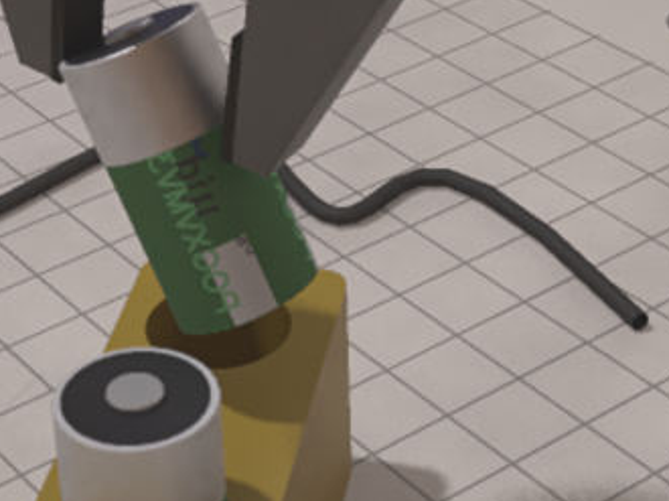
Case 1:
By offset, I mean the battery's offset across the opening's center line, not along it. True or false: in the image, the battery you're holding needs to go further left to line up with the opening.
True

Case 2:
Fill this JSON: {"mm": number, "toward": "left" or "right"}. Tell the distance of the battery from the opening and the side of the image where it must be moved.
{"mm": 6, "toward": "left"}

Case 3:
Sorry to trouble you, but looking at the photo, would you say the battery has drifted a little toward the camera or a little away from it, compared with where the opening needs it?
toward

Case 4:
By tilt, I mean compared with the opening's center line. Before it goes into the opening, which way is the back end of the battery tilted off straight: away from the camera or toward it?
The back end is tilted 17.5° away from the camera.

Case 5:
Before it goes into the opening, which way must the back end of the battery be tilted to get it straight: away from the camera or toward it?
The back end must be tilted 17.5° toward the camera.

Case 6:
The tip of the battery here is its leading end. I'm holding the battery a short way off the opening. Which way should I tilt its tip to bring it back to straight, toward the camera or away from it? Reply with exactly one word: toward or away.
away

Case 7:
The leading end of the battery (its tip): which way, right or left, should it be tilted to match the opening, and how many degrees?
Left, 20.4°
